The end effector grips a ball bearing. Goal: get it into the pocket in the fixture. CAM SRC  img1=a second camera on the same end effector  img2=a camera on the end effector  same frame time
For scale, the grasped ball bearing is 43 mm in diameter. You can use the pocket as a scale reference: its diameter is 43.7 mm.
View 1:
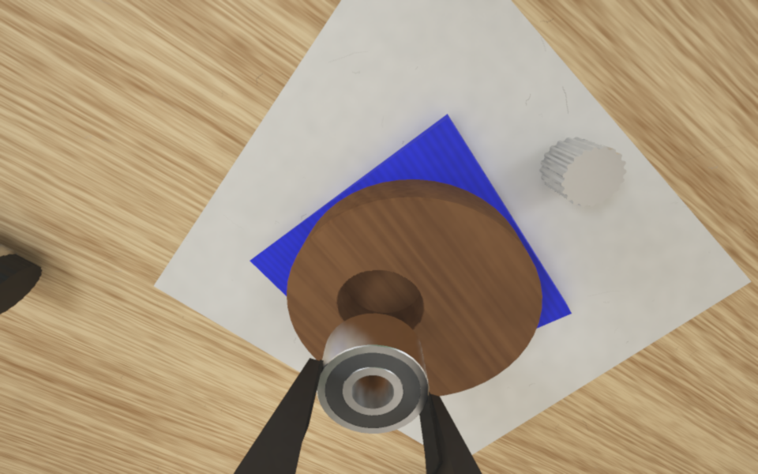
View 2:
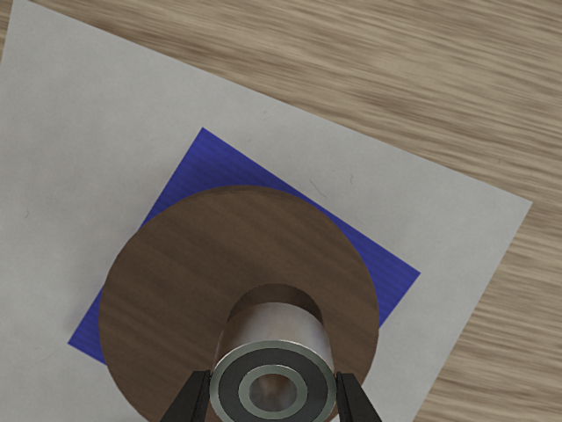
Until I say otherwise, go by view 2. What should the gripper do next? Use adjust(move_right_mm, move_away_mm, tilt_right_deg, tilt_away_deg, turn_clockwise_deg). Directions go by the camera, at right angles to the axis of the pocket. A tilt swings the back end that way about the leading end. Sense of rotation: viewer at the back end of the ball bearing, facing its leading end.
adjust(1.0, 5.1, 2, -10, 0)
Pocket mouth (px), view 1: (379, 306)
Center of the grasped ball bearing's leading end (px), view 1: (373, 355)
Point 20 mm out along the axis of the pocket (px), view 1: (376, 335)
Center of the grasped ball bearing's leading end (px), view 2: (274, 350)
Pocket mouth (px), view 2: (275, 329)
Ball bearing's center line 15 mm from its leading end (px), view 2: (273, 379)
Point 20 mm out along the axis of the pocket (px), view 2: (276, 353)
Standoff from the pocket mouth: 26.7 mm
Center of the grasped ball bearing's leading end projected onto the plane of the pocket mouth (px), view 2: (273, 319)
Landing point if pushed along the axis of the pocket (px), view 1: (378, 314)
